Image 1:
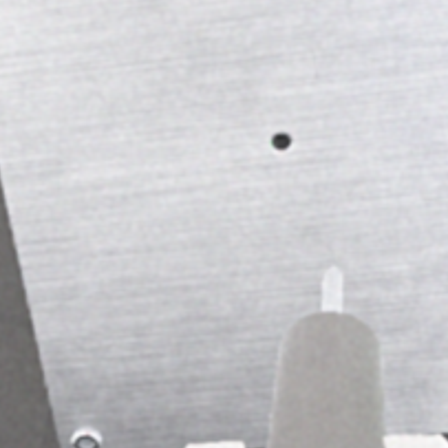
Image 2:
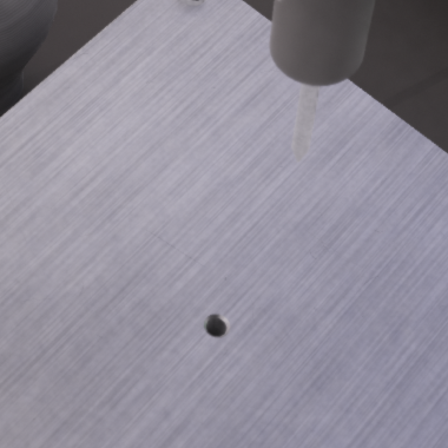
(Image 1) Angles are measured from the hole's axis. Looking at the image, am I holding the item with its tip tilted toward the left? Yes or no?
No
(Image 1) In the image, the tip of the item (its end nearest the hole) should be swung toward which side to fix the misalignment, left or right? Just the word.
left
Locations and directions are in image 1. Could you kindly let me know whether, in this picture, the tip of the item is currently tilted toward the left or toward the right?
The tip is tilted toward the right.
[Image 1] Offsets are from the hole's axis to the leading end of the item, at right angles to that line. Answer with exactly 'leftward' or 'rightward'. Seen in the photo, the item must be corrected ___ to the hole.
leftward
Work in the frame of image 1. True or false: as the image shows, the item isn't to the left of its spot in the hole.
True
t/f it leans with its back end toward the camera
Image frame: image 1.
true
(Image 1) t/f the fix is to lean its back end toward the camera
false
